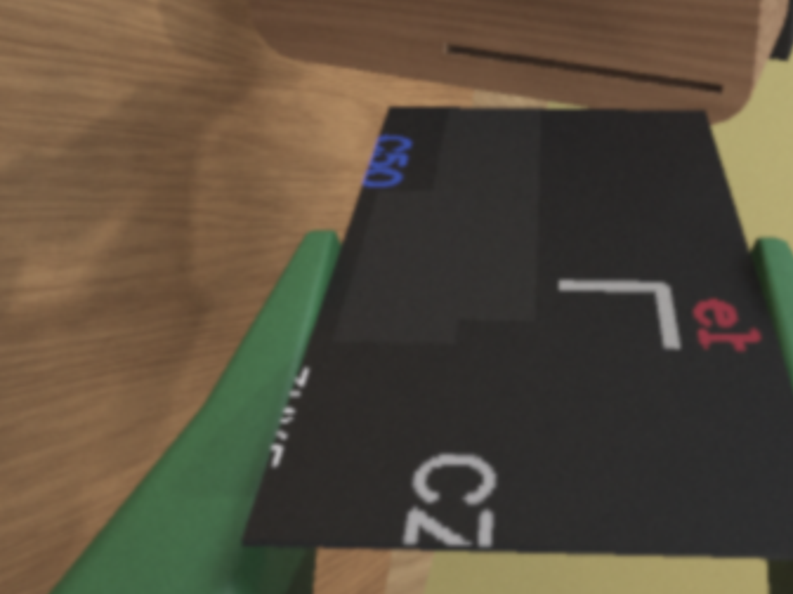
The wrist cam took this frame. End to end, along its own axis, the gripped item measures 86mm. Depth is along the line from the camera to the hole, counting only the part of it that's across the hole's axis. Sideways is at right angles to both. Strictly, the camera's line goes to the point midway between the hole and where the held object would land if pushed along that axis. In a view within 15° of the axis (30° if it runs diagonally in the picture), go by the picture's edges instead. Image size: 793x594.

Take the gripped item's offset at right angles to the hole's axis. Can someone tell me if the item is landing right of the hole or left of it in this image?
It's landing right of it.
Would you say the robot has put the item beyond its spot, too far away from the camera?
No
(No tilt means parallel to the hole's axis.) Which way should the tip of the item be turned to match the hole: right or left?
Right
